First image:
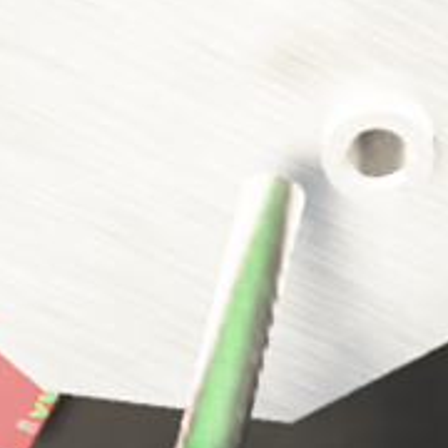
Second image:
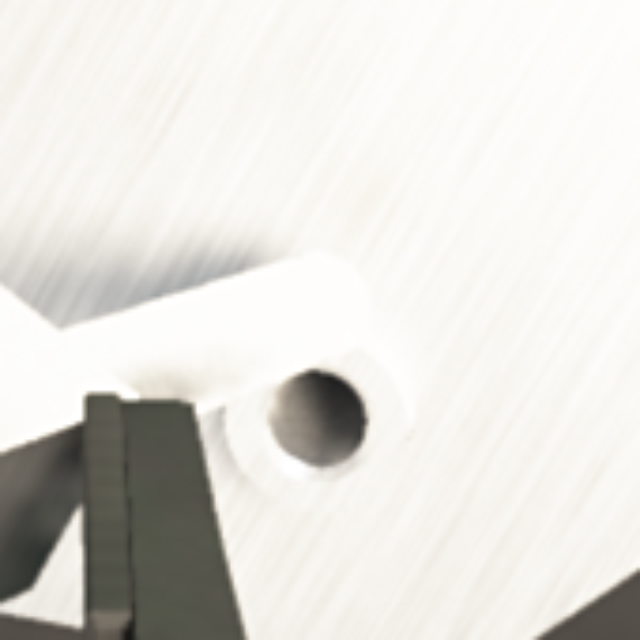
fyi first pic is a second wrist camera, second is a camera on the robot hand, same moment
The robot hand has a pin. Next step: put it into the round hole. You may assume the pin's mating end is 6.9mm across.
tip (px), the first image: (274, 193)
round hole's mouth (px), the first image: (377, 157)
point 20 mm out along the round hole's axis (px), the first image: (369, 269)
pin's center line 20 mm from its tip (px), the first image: (236, 342)
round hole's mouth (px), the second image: (316, 422)
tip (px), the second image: (321, 305)
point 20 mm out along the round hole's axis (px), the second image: (276, 530)
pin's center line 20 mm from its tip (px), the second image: (189, 353)
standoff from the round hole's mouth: 9.3 mm
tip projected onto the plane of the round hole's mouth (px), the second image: (338, 265)
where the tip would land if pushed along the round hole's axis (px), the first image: (280, 143)

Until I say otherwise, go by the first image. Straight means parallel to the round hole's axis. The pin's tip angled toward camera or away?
toward

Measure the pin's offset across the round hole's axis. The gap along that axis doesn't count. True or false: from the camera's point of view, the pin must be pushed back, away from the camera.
True

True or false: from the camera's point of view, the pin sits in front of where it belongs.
True

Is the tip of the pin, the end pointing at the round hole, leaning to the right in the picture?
Yes

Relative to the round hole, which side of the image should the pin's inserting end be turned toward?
Left

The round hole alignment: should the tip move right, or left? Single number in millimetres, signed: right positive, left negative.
11.4

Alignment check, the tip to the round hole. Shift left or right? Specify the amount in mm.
11.4 mm right
